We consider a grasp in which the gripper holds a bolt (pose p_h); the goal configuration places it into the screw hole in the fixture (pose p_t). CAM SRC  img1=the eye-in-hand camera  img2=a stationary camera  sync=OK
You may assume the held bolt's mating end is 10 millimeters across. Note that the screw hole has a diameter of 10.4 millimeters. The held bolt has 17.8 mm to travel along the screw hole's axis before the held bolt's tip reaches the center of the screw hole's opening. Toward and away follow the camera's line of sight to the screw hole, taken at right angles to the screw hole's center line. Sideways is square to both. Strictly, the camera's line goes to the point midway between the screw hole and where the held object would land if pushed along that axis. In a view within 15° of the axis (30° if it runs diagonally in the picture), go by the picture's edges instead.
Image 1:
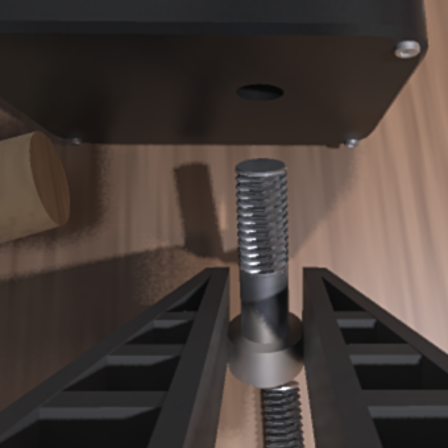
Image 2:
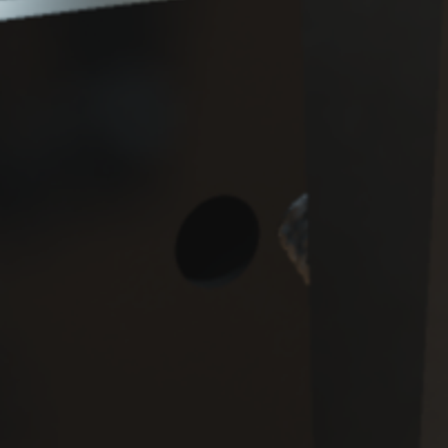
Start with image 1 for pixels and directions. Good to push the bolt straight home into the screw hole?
Not yet. Tilt the bolt's back end 2° left and 30° closer to the camera, pivoting on its leading end. Shift the bolt 0.0090 m farther from the camera. Then slide it straight in.
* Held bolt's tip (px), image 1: (260, 165)
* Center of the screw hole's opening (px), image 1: (260, 92)
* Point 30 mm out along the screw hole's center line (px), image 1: (258, 235)
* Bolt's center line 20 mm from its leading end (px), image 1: (263, 263)
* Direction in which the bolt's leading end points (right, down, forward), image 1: [-0.02, -0.98, -0.20]
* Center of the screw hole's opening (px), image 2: (217, 241)
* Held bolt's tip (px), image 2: (319, 212)
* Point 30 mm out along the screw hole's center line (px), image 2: (382, 339)
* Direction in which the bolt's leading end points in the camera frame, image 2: [-0.37, -0.70, 0.61]
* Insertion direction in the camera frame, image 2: [-0.38, -0.27, 0.88]
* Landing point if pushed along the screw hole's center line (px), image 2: (224, 160)
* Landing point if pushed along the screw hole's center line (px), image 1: (261, 76)
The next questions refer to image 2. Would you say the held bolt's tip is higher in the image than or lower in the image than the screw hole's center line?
Higher
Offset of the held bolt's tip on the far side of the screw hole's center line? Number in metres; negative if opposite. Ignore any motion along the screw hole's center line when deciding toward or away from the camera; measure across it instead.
-0.0045
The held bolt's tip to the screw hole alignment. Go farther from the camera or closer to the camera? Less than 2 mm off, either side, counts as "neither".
Farther
